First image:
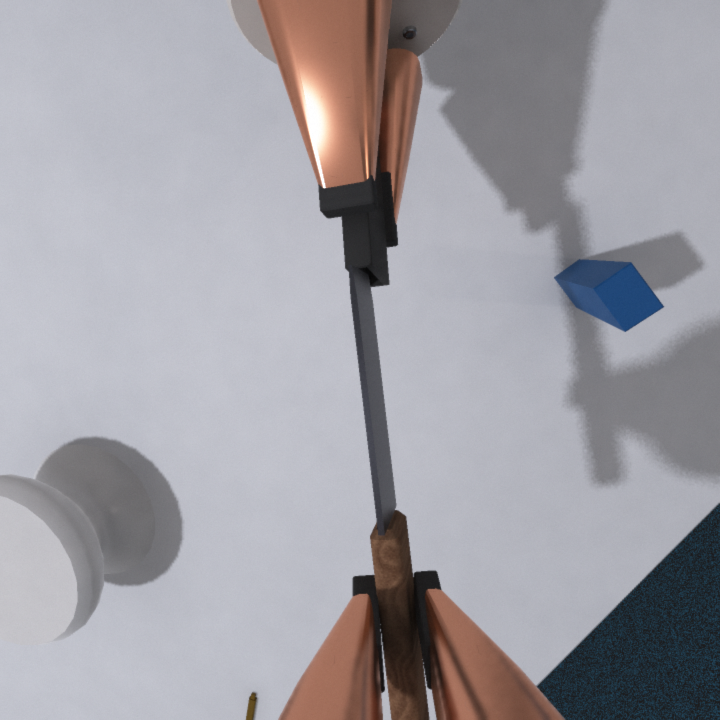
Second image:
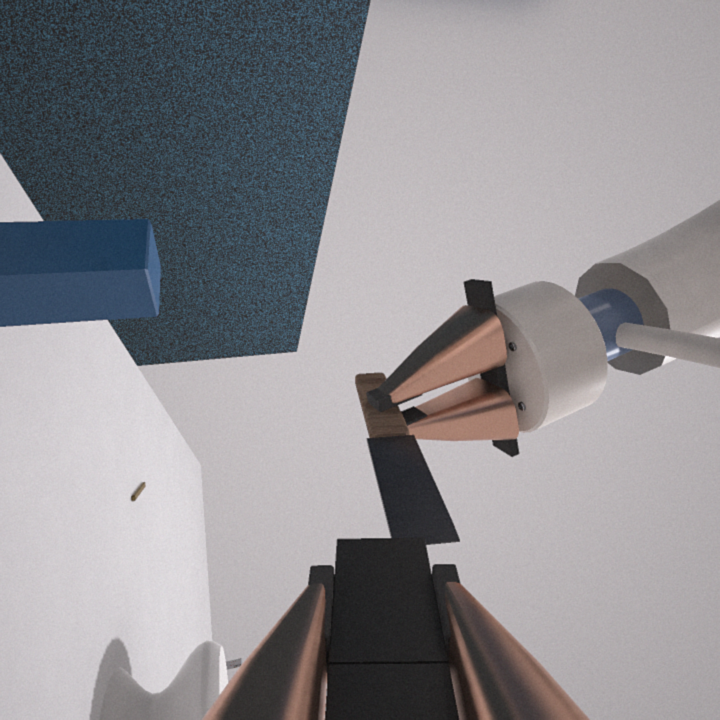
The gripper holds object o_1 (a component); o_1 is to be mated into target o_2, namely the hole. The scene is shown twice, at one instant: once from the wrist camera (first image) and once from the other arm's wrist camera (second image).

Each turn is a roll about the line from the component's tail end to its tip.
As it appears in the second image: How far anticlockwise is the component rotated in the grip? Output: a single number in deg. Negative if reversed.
-12
